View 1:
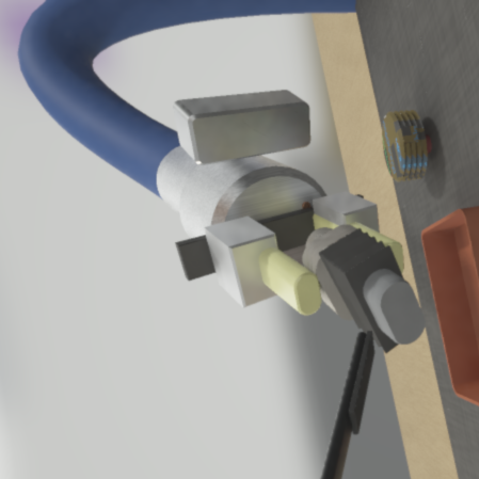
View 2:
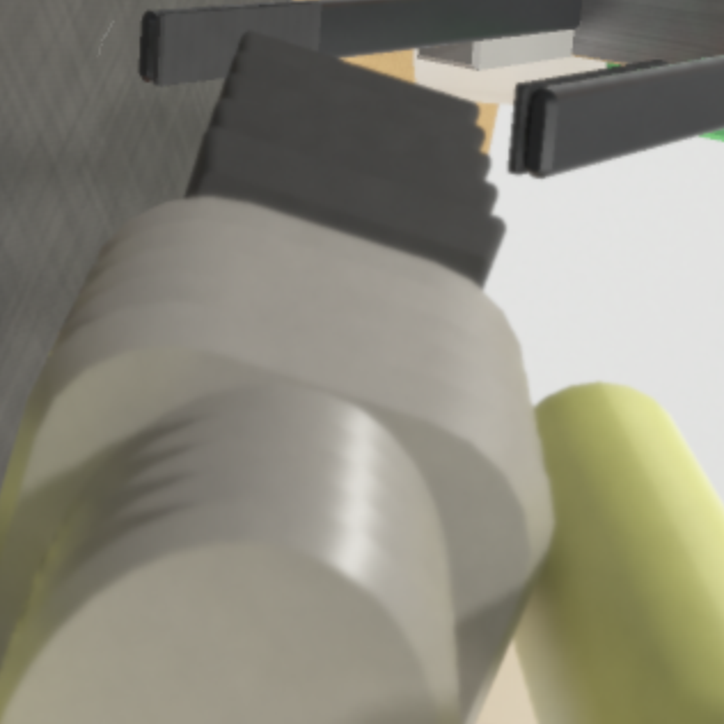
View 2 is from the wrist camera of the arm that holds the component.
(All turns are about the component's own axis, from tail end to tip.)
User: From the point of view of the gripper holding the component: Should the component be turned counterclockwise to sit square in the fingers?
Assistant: yes

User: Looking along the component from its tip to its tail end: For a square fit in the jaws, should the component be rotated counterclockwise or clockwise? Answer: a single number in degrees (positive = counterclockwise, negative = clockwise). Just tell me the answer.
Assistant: -17

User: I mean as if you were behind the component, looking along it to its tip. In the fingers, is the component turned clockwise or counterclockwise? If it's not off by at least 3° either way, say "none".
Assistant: clockwise

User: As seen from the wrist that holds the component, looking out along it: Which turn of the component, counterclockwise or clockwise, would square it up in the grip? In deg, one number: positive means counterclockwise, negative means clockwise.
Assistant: 17
